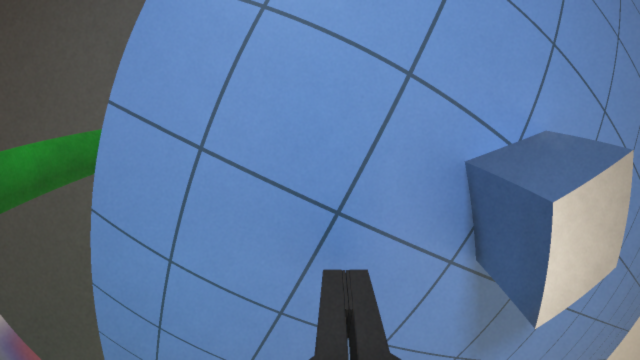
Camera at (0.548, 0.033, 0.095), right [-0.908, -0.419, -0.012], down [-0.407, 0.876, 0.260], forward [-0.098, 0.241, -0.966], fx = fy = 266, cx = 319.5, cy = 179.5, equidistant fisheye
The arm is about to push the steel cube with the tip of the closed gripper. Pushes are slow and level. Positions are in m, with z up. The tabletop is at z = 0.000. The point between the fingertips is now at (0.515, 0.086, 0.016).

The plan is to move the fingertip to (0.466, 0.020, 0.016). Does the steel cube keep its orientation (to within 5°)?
No

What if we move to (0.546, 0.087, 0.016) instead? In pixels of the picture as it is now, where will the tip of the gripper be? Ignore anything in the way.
(262, 257)

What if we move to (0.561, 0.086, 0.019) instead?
(222, 242)

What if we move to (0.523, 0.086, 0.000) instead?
(323, 257)
